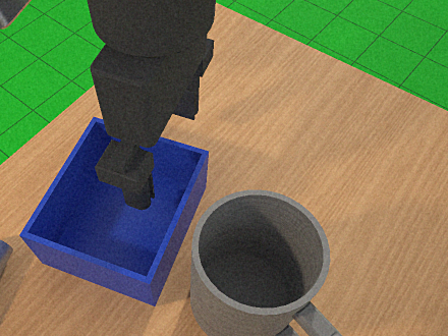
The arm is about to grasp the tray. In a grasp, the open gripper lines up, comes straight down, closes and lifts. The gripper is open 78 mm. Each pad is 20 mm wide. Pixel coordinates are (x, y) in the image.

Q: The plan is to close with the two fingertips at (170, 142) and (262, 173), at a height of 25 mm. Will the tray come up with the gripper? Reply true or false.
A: false
